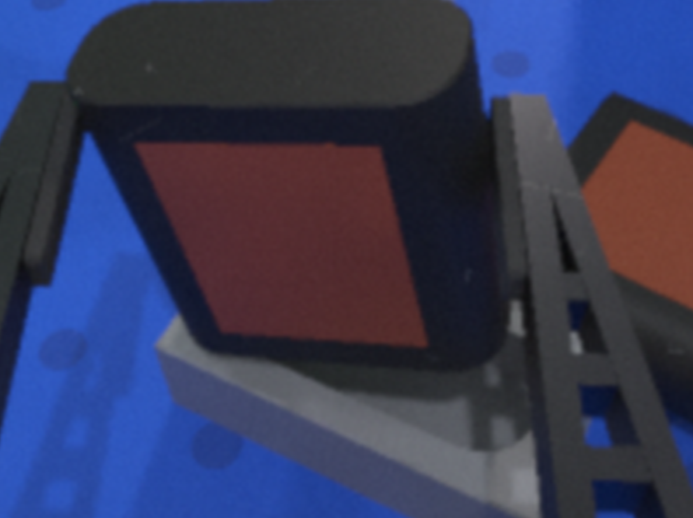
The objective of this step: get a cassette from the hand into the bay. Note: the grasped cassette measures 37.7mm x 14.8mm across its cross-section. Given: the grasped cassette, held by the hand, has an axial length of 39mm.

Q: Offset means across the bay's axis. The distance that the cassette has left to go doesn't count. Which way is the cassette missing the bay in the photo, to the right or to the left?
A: It's missing it to the left.
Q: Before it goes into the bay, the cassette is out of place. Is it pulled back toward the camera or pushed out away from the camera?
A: Pushed out
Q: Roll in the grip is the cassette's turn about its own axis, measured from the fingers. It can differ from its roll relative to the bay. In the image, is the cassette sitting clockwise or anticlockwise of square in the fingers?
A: clockwise
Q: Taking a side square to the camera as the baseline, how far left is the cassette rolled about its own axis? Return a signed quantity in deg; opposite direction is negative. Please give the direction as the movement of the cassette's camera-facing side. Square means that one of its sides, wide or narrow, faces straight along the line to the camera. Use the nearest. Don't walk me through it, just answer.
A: 27
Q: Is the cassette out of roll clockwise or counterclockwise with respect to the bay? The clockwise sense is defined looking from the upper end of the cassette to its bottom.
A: Counterclockwise
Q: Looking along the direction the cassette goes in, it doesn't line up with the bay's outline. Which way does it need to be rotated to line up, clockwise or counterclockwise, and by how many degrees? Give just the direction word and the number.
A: clockwise 16
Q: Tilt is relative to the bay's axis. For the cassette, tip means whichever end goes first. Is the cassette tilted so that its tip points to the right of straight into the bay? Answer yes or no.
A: yes
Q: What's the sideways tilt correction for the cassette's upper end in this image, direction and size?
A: Right, 8°
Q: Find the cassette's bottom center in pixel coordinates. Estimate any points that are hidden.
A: x=345, y=310
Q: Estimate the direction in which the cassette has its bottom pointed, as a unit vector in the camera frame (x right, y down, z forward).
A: [0.20, 0.70, 0.68]
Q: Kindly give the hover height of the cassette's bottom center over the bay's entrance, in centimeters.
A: 0.33
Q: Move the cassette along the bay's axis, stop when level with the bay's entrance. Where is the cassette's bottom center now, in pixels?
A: x=346, y=326
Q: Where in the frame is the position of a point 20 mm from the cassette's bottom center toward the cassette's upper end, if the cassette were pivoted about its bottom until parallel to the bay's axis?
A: x=335, y=199
